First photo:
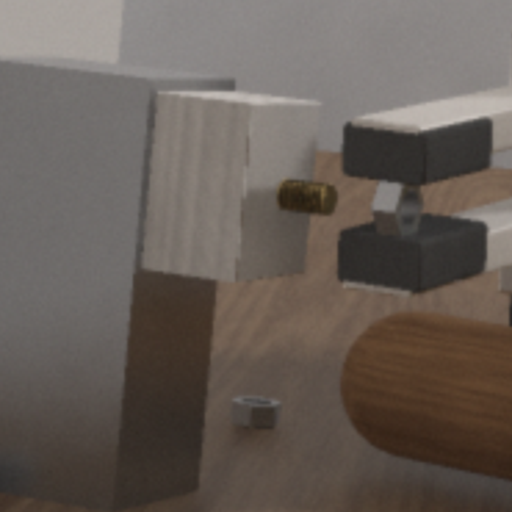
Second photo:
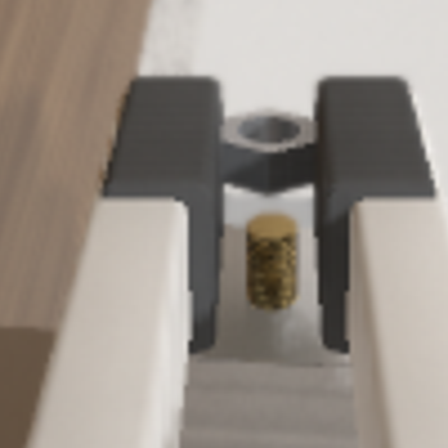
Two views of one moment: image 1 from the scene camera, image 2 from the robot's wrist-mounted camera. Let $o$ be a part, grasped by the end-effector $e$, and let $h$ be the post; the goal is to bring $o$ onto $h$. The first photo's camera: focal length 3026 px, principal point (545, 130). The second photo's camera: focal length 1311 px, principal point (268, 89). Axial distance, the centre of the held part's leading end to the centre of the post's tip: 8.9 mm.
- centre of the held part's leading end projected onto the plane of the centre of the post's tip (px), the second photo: (269, 245)
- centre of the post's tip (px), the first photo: (330, 200)
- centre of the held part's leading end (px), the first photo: (384, 205)
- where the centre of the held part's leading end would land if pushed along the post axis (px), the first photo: (340, 199)
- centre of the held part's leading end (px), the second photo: (268, 173)
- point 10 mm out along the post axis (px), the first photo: (380, 207)
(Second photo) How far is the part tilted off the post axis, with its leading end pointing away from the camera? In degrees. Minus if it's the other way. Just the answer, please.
-3
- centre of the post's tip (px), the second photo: (272, 225)
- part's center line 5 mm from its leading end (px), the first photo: (409, 208)
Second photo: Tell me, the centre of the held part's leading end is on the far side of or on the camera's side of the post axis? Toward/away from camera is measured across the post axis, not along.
camera's side
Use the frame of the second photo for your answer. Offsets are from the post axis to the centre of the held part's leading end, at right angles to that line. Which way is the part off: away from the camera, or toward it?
toward
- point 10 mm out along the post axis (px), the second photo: (271, 146)
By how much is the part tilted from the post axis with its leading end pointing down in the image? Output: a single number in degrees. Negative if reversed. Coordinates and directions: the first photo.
0
